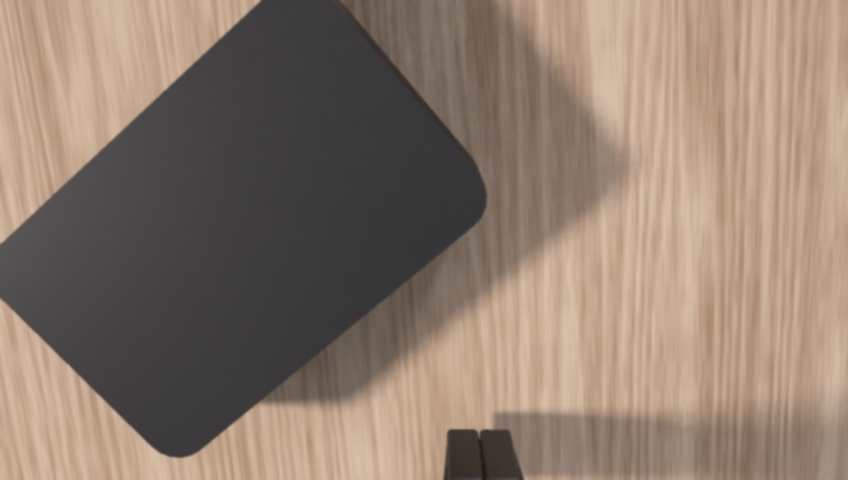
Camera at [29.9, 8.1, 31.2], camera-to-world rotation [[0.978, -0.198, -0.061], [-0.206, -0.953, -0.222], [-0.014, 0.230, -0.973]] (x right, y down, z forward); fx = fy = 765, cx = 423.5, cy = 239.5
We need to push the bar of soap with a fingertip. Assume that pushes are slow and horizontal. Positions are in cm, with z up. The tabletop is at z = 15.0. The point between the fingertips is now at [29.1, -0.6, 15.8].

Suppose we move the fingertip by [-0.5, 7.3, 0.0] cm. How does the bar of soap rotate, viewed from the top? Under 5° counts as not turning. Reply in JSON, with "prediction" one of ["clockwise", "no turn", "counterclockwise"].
{"prediction": "counterclockwise"}

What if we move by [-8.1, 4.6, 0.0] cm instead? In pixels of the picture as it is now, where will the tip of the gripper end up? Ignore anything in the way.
[63, 337]

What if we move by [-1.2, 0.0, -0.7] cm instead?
[423, 456]
